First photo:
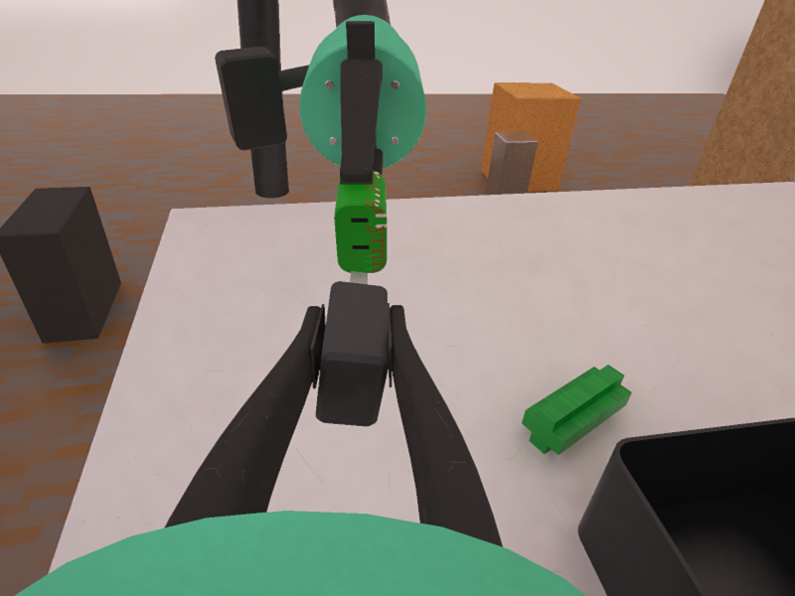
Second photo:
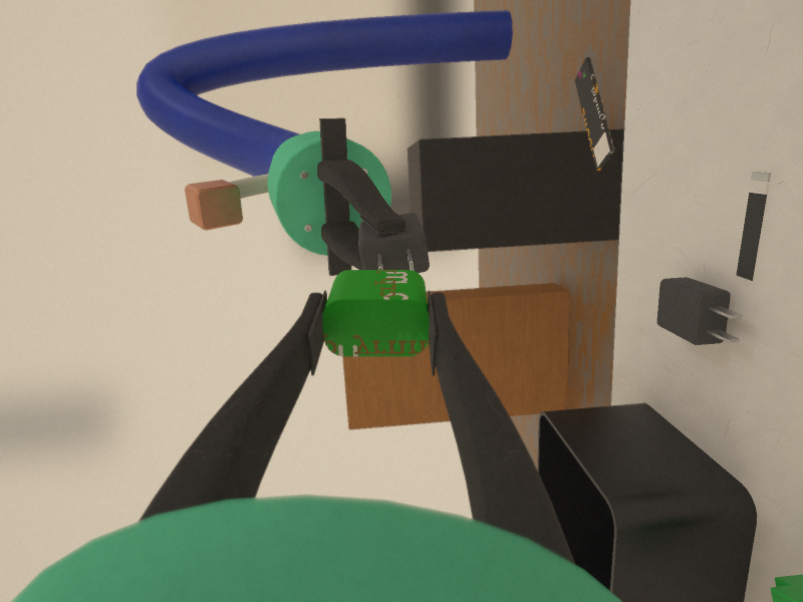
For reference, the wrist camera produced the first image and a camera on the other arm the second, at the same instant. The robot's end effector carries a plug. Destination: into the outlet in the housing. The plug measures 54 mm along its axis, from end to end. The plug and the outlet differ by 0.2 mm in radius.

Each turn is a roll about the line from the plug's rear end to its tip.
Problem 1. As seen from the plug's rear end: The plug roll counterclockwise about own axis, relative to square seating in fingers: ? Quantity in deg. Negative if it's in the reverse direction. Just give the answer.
-9
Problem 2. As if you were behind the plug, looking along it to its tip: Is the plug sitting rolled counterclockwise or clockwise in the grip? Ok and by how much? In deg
9° clockwise
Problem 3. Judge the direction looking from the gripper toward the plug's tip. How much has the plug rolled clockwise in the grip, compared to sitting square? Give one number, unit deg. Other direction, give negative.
9
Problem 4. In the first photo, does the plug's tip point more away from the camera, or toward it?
Away
